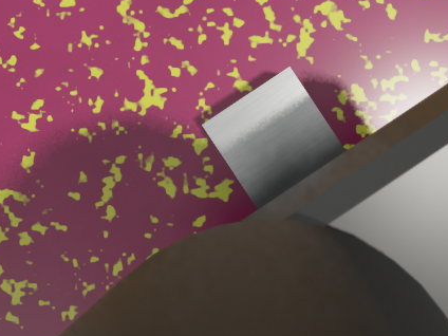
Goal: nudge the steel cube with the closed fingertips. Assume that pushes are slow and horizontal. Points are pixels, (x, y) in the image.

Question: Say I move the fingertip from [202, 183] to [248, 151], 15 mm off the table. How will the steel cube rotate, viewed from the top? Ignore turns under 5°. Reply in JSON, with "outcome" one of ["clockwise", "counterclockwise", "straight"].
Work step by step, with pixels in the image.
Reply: In the image, it goes mostly right.
The center of mass is at [278, 136].
The push's line passes through the center of mass.
Pushing right, through the center of mass, slides it with almost no turn.
Answer: {"outcome": "straight"}
